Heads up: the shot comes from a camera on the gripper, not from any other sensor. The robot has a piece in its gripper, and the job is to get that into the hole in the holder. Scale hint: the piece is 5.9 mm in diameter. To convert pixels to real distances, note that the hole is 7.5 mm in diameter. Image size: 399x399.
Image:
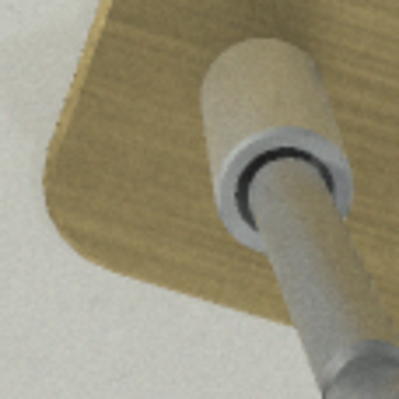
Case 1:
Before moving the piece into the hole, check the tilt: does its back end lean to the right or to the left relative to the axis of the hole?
Right
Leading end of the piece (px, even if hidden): [286, 192]
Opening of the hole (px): [285, 193]
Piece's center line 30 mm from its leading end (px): [363, 370]
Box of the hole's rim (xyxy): [235, 147, 334, 239]
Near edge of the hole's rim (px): [274, 148]
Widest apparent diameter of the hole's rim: 100 px
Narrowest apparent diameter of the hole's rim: 91 px
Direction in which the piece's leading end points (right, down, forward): [-0.07, -0.27, 0.96]
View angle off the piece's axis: 23°
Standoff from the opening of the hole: 1.5 mm
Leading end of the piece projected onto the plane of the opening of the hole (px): [284, 184]
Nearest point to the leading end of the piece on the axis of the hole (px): [286, 201]
